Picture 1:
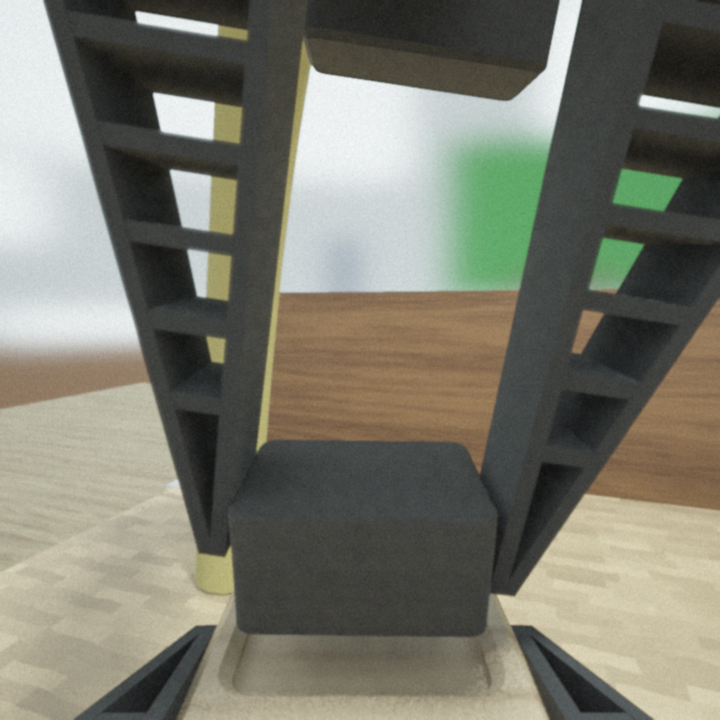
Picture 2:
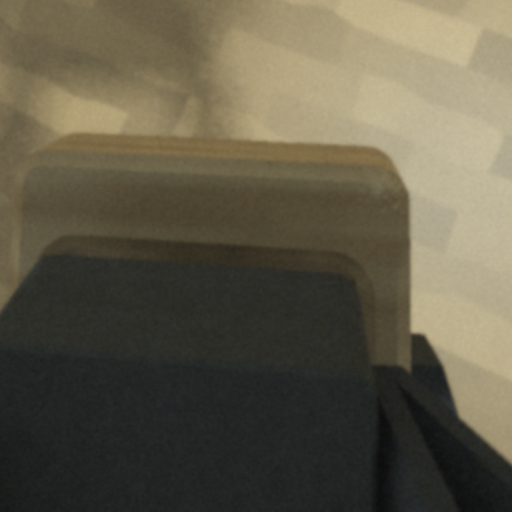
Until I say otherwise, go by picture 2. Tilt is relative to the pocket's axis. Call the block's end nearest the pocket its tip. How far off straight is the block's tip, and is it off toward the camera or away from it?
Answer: 6°, toward the camera
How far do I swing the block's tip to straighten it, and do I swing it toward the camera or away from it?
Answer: 6°, away from the camera
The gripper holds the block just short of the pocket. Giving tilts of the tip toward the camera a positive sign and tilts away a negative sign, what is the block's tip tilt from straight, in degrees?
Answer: +6°
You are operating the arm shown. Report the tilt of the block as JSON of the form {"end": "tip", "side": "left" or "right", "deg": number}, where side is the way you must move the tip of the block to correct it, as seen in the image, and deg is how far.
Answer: {"end": "tip", "side": "right", "deg": 2}
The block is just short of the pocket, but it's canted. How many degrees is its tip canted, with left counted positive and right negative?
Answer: +2°
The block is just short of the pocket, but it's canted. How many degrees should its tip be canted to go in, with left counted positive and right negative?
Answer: -2°
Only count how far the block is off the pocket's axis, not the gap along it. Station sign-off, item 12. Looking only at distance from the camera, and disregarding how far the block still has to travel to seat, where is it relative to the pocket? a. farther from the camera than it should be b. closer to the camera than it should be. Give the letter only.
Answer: b
